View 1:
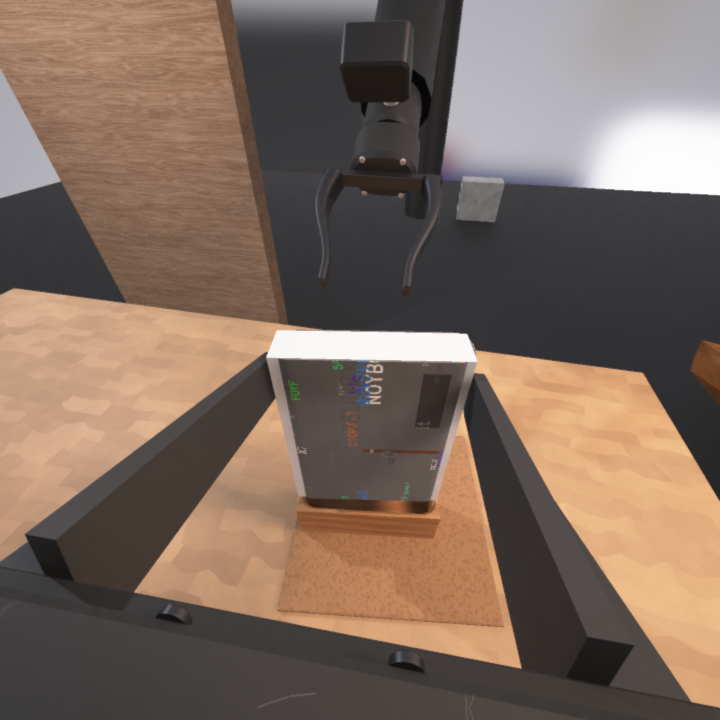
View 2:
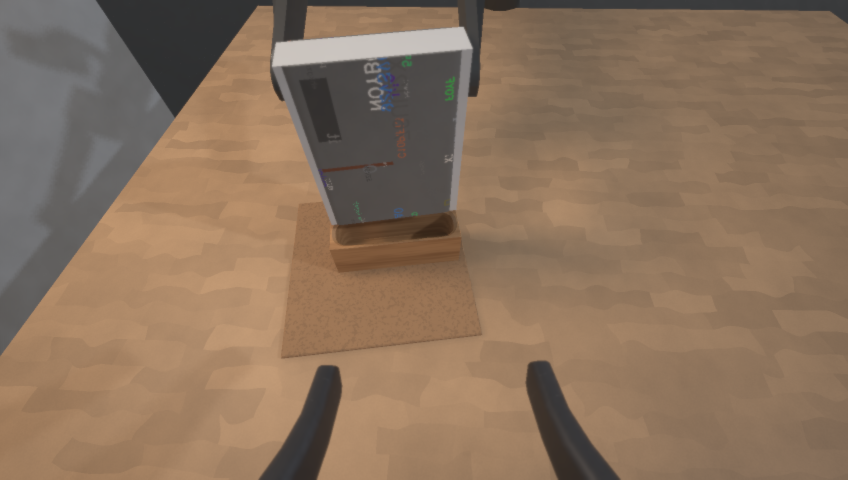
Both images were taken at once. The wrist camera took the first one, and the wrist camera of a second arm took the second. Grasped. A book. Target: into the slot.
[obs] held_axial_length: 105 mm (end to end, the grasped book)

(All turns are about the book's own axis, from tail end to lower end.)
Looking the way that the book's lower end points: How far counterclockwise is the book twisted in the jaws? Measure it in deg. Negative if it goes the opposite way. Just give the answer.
+7
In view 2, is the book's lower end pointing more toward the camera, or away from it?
away
